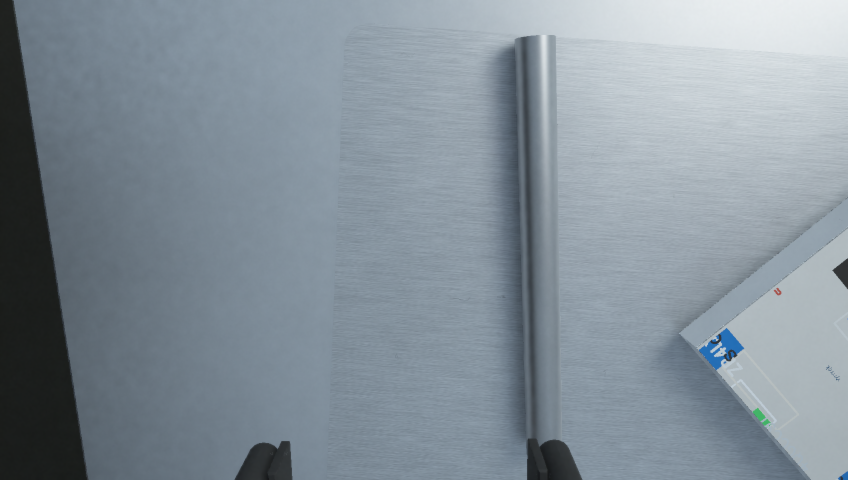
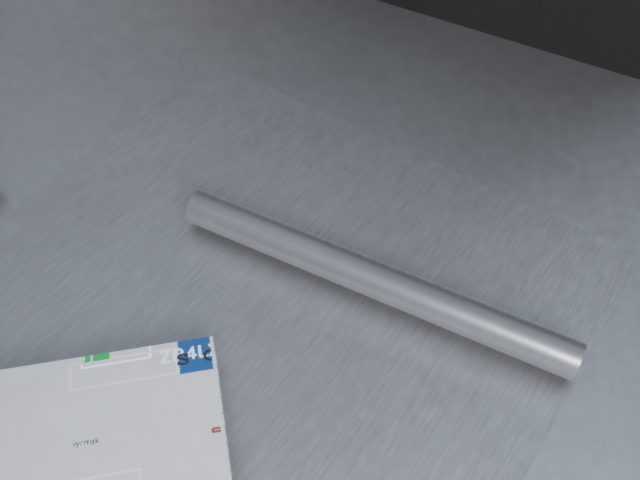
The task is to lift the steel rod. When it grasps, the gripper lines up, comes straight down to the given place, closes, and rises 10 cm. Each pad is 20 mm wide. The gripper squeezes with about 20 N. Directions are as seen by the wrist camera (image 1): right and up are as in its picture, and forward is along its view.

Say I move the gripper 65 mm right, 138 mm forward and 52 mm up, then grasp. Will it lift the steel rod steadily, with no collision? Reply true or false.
true

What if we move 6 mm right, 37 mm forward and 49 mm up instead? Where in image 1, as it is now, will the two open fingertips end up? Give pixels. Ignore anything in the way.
(334, 280) and (524, 278)

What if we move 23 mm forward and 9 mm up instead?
(309, 415) and (513, 413)

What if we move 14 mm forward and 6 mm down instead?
(302, 477) and (518, 475)
